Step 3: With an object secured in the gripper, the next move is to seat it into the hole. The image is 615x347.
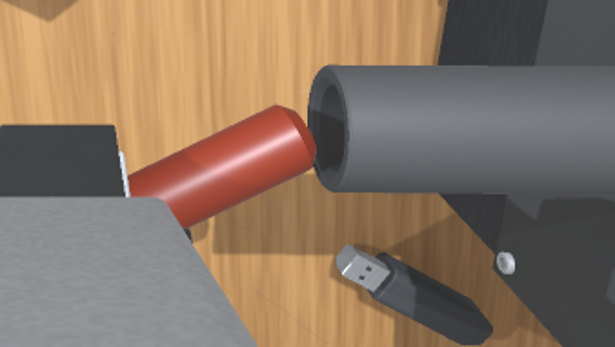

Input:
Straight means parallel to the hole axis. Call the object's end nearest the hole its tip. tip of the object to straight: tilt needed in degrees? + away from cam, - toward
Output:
+5°
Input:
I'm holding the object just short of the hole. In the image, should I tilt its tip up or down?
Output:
Down
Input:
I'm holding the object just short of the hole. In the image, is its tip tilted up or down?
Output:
Up
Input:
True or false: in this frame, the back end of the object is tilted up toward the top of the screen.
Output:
False
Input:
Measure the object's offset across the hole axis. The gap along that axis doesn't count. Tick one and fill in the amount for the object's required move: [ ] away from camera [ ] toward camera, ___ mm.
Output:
Toward camera, 2.5 mm
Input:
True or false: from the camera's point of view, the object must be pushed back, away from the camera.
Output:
False
